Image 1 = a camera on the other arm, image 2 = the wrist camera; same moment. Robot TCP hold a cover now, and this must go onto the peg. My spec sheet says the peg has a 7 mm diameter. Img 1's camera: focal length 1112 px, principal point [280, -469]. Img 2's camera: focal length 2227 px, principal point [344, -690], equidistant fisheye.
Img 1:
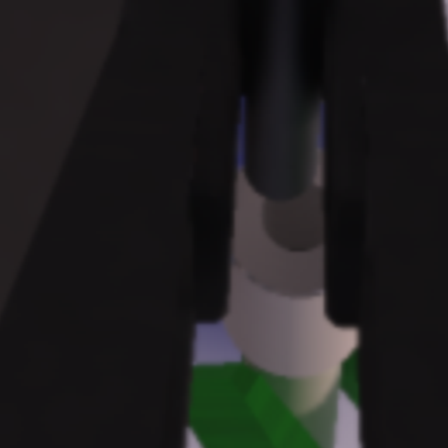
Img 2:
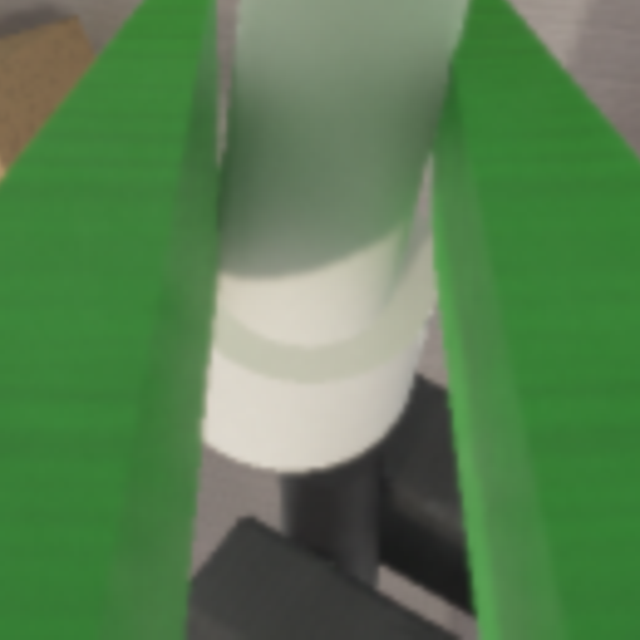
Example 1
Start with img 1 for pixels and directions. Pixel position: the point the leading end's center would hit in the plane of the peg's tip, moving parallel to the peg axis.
[301, 143]
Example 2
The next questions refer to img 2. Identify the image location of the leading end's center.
[286, 360]
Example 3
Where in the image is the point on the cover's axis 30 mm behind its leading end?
[334, 104]
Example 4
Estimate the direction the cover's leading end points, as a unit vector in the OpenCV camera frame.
[-0.10, 0.80, 0.59]
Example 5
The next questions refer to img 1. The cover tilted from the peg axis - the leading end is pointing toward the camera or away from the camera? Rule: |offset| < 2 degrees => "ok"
away
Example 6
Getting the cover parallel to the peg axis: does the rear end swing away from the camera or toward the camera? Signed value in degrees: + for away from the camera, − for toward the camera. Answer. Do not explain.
+6.7
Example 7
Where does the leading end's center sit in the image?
[298, 214]
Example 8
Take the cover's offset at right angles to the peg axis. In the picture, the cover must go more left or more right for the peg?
More left
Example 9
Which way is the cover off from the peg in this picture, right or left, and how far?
Right, 2 mm
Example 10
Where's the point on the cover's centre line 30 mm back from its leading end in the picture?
[289, 393]
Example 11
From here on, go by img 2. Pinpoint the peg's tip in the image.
[329, 441]
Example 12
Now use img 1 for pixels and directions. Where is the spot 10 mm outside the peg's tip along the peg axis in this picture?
[278, 220]
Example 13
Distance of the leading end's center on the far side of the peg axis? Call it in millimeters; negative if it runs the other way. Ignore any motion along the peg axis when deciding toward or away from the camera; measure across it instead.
+2
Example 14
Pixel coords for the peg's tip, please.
[280, 162]
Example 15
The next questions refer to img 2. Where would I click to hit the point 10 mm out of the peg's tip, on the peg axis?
[328, 369]
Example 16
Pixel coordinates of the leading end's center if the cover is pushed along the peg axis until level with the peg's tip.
[290, 449]
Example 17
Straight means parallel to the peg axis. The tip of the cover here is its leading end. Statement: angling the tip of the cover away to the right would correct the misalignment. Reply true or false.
true
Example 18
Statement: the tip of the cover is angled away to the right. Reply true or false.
false
